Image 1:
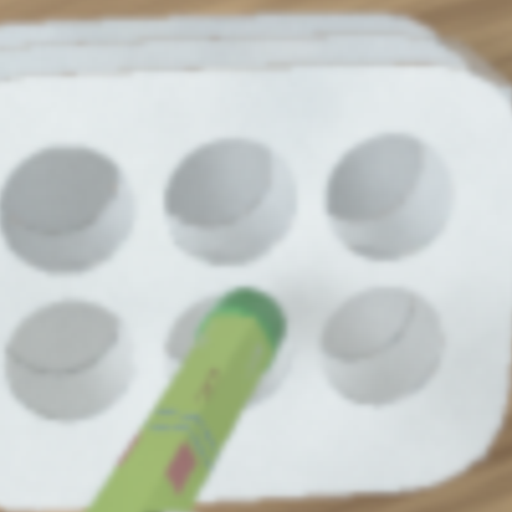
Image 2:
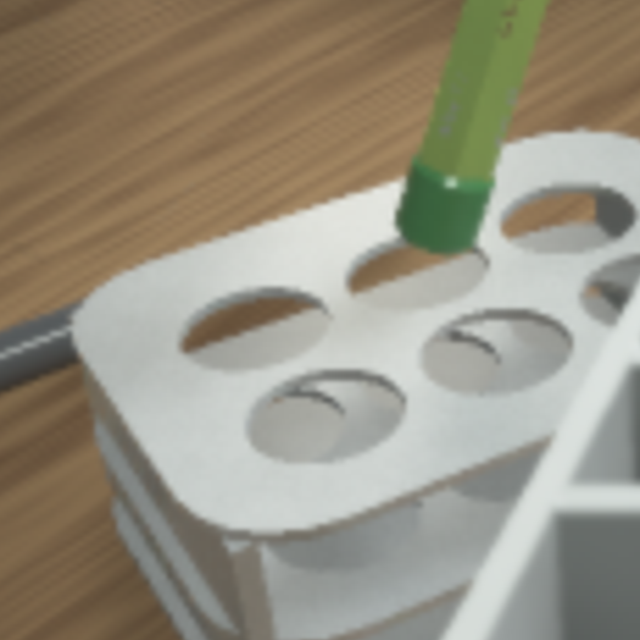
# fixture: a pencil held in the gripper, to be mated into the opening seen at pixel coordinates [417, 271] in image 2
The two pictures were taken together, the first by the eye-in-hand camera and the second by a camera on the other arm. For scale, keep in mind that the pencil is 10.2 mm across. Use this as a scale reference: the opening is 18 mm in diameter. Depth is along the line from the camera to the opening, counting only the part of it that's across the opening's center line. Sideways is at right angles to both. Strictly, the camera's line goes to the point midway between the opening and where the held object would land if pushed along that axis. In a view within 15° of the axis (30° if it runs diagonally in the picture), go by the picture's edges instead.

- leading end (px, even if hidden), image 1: x=249, y=322
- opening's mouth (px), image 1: x=228, y=353
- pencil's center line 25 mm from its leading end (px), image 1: x=208, y=391
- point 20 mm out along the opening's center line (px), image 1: x=256, y=418
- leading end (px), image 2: x=433, y=238
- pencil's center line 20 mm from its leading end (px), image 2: x=478, y=90
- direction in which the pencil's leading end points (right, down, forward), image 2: [-0.31, 0.90, 0.31]
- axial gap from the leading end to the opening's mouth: 9.4 mm
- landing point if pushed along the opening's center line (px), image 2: x=441, y=303
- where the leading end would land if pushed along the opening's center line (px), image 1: x=236, y=294

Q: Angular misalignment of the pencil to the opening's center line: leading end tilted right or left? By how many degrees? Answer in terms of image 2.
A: 22° left

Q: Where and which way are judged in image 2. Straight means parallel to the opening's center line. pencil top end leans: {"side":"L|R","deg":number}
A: {"side":"R","deg":22}

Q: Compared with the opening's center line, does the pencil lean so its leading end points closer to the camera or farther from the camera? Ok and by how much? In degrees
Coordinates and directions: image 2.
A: 5° closer

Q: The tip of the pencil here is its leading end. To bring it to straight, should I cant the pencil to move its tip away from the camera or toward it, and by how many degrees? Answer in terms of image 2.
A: Tip away from the camera, 5°

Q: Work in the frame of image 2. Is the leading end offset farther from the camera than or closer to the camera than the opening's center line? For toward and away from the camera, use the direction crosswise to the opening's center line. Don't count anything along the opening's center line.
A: closer

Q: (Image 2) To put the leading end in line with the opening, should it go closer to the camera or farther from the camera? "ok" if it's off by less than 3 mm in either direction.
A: farther

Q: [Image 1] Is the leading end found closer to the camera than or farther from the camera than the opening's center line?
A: closer

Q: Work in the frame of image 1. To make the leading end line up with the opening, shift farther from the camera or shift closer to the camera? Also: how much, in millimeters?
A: 7.5 mm farther
